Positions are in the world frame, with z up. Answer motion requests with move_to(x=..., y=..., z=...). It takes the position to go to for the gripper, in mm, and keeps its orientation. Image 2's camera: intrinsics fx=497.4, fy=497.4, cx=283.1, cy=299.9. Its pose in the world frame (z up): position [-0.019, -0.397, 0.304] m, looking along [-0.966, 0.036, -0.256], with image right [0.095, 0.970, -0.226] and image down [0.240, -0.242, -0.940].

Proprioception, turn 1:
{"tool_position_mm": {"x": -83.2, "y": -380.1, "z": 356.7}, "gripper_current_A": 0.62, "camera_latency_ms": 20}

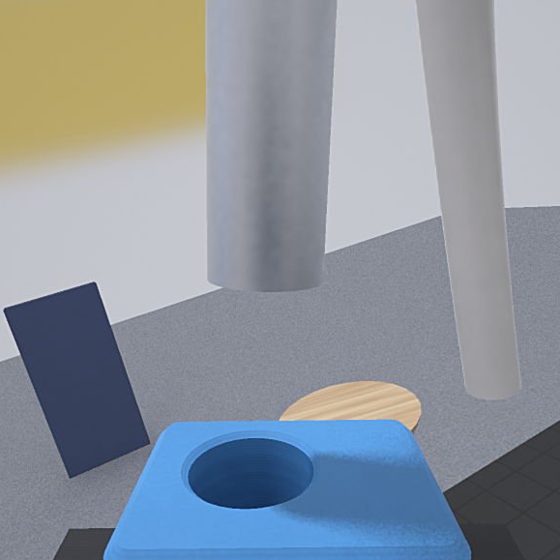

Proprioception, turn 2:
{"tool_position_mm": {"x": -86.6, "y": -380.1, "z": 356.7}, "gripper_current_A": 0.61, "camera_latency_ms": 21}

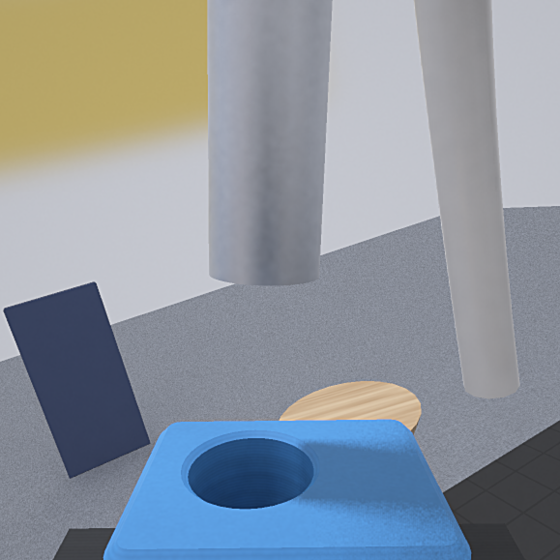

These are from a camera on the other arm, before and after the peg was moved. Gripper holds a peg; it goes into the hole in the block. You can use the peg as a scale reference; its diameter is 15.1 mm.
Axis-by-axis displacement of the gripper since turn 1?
{"x": -3.4, "y": 0.0, "z": 0.0}

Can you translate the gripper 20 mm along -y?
move_to(x=-86.6, y=-400.1, z=356.7)

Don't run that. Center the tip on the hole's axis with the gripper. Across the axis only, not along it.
move_to(x=-86.6, y=-382.7, z=357.3)
